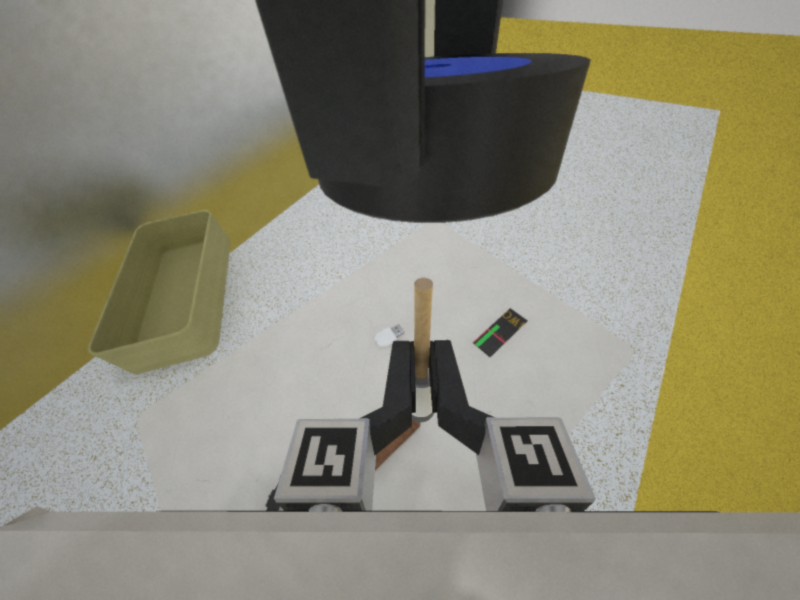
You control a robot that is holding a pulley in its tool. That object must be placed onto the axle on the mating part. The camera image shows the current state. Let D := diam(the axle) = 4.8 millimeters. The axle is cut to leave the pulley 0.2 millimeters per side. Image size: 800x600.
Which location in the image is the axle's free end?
[423, 283]
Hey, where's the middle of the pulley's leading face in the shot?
[433, 171]
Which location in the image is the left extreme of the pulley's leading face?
[324, 174]
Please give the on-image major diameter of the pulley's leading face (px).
236
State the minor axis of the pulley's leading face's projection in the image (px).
85
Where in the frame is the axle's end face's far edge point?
[423, 277]
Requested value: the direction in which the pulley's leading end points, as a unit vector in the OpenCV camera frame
[0.06, 0.74, 0.67]
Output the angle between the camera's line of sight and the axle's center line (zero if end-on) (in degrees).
50
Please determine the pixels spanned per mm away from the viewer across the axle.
2.6
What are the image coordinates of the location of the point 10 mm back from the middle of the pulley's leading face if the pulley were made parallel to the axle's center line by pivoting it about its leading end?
[436, 107]
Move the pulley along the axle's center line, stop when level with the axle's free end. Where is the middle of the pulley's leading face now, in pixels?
[428, 285]
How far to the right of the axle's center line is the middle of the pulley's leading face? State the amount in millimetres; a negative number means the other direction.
1.3
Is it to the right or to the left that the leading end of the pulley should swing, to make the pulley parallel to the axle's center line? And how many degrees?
2 degrees left
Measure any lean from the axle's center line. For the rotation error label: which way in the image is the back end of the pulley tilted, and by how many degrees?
Left, 2°
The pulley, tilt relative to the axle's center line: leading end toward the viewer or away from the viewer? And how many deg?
1 degree toward
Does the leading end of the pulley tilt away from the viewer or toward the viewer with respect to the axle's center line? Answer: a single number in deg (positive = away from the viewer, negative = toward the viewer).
-1
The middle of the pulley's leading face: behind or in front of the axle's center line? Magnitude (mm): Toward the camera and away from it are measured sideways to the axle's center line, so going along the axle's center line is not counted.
0.7 mm in front
